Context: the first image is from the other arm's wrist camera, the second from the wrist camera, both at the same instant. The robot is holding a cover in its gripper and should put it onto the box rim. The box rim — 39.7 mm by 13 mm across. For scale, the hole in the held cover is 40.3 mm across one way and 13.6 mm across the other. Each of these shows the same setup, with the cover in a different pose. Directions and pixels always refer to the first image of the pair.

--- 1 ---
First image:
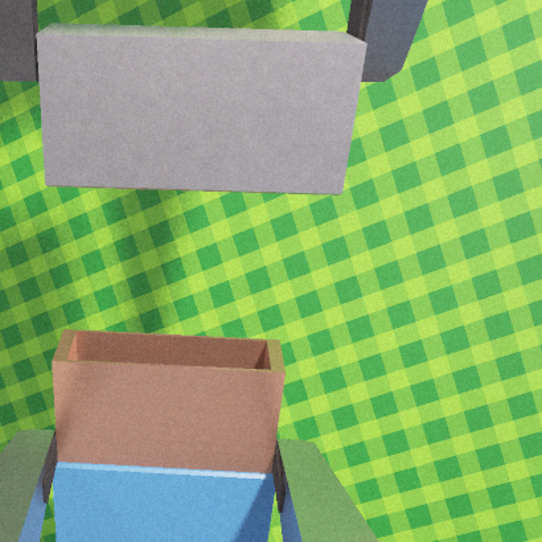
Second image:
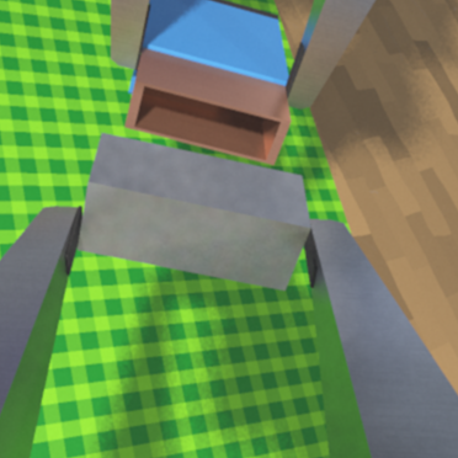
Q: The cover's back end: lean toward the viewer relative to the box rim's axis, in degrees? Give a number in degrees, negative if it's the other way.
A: 0

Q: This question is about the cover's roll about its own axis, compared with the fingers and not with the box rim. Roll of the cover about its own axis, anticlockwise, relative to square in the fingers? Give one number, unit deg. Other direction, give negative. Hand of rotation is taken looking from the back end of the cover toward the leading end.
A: -10

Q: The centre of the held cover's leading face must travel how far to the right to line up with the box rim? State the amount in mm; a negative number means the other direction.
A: -2.3

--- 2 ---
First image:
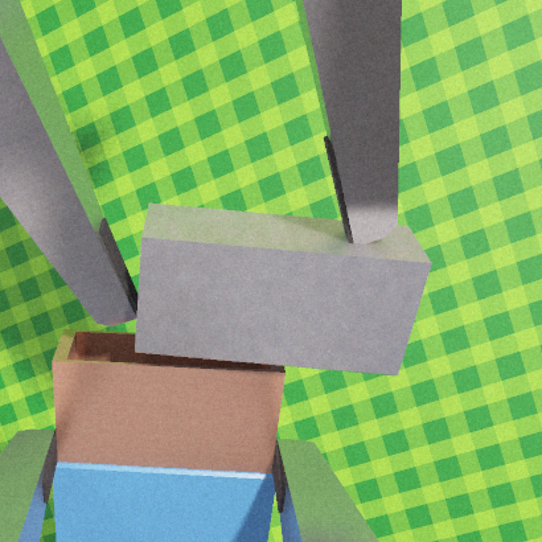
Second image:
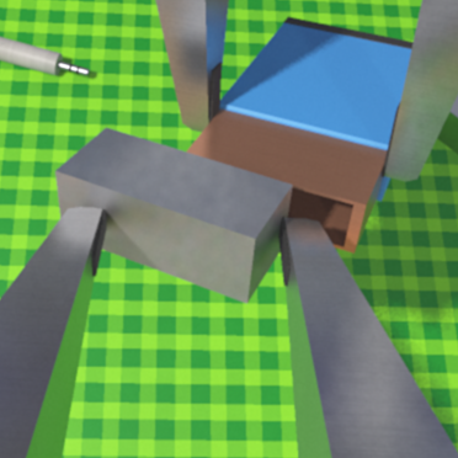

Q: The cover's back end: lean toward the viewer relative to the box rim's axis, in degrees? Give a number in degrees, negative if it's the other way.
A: 1

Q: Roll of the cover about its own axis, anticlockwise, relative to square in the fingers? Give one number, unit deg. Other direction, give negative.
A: 0

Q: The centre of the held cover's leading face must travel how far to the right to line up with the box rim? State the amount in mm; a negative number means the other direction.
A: -16.0

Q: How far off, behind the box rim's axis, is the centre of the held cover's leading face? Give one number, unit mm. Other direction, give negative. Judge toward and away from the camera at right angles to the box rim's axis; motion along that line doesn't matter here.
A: -0.6

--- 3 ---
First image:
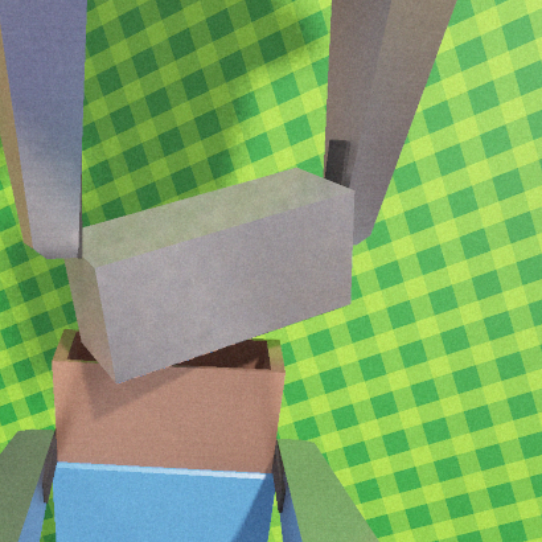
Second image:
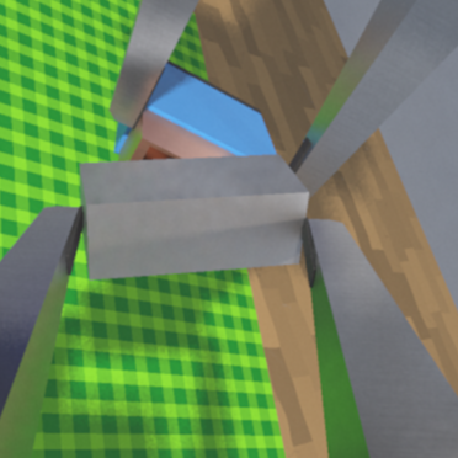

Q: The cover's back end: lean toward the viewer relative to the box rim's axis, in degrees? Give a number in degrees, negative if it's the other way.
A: 3

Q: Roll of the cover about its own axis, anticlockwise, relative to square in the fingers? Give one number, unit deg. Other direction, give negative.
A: 0

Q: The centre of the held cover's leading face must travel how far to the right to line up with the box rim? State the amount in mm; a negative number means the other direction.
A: -7.6

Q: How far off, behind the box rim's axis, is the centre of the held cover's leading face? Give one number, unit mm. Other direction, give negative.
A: -1.1
